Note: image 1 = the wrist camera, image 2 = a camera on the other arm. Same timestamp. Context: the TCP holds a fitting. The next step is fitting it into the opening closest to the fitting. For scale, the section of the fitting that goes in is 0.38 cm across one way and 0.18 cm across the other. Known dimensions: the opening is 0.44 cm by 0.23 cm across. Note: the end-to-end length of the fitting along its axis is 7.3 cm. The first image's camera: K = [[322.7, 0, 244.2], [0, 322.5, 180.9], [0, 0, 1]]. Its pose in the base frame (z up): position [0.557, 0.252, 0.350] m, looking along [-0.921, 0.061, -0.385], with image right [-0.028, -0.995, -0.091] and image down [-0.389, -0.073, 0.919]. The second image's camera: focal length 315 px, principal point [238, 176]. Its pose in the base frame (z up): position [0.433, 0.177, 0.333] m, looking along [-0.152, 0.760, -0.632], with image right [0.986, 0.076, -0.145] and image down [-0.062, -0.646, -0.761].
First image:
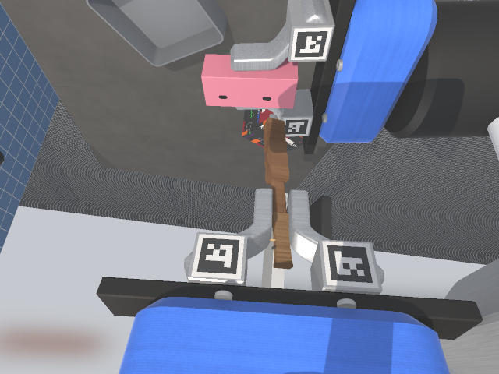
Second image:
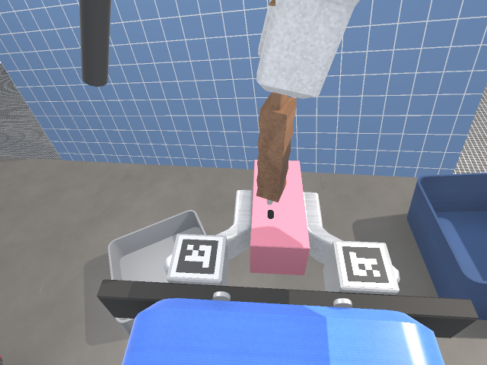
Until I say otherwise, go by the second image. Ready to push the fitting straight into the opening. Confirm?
No. Tilt the fitting's back end 4° to the far side, pivoting on its tip. Turn it 20° counterclockwise, as seen from its back end. Move the fitting 3.4 mm to the far side. Then push it straight in.
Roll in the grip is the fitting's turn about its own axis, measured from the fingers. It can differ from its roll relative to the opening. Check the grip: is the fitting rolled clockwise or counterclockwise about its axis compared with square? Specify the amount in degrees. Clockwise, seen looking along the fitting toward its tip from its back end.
Can't tell exactly from this view: probably between 44° clockwise and 15° clockwise. A closer look or another angle would help.
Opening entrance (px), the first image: [266, 98]
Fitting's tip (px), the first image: [273, 115]
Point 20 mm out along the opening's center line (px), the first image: [265, 130]
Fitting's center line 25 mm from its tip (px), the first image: [276, 158]
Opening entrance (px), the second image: [270, 214]
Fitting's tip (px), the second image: [270, 200]
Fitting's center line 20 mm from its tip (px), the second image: [274, 154]
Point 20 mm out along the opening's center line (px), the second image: [273, 171]
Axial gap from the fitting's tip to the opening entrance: 10.3 mm
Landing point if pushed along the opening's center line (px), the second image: [269, 221]
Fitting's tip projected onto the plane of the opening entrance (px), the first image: [273, 99]
